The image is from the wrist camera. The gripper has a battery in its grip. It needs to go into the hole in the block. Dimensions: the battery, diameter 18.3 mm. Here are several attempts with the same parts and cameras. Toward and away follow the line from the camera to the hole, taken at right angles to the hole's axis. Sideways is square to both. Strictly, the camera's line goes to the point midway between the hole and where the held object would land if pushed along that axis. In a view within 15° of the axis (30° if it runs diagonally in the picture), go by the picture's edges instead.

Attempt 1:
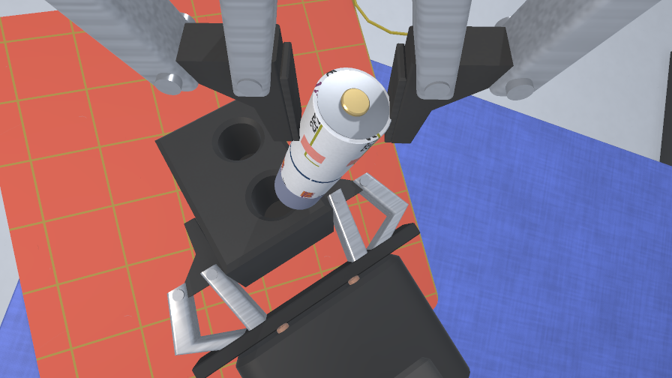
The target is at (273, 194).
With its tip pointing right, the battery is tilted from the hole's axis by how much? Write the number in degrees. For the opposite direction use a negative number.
-13.1

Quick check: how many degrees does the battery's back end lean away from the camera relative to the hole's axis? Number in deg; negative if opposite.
-12.2
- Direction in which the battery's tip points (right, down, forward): [-0.28, 0.27, 0.92]

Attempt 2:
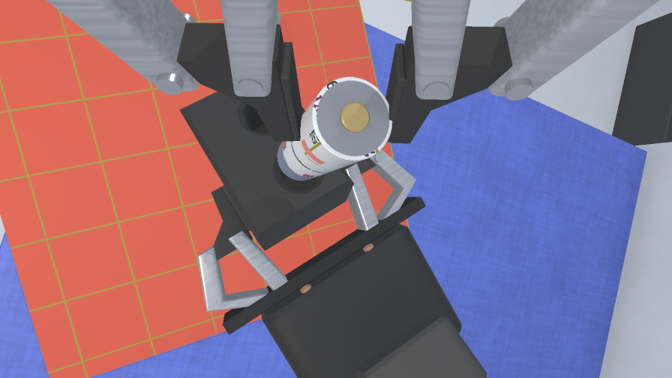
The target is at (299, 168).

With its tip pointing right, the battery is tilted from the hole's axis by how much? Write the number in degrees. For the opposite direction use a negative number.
-10.0

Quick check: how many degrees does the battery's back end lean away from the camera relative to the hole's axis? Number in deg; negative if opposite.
-13.4
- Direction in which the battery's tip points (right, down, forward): [-0.27, 0.05, 0.96]

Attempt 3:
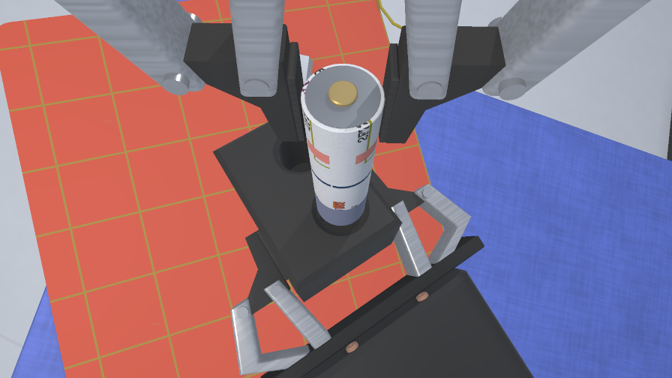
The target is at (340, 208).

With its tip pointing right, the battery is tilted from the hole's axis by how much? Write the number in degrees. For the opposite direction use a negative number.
0.0

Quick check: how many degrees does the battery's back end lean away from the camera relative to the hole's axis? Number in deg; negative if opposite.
0.0
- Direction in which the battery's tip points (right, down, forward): [0.01, 0.39, 0.92]
